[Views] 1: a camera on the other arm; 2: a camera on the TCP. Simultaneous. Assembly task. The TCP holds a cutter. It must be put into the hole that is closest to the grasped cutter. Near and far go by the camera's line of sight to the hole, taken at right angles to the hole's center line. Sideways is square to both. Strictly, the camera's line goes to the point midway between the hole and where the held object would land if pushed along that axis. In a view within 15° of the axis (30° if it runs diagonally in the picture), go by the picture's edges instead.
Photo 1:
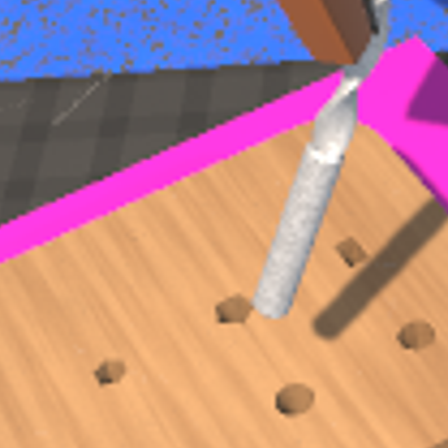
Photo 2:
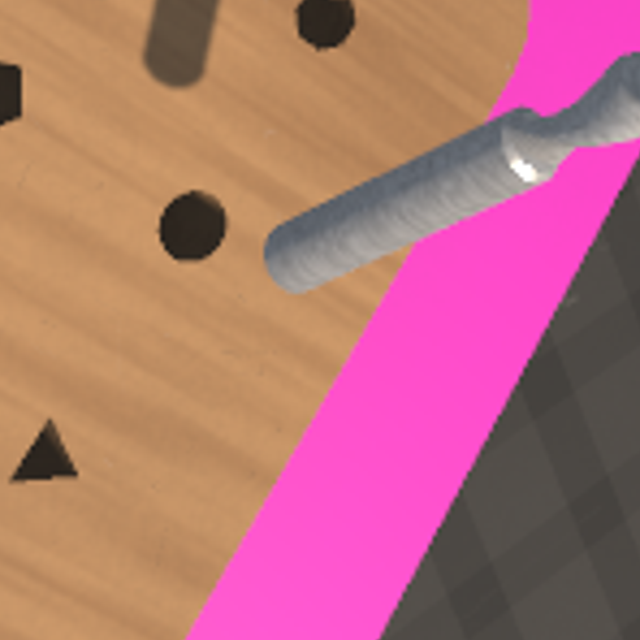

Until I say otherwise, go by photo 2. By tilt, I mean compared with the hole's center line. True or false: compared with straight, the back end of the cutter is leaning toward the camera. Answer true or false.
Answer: false

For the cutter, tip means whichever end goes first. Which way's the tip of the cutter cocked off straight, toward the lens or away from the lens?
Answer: Toward

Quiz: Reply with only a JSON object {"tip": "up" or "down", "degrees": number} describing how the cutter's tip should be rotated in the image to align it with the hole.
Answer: {"tip": "up", "degrees": 27}

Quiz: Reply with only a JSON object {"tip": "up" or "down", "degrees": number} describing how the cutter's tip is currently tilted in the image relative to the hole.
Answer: {"tip": "down", "degrees": 27}
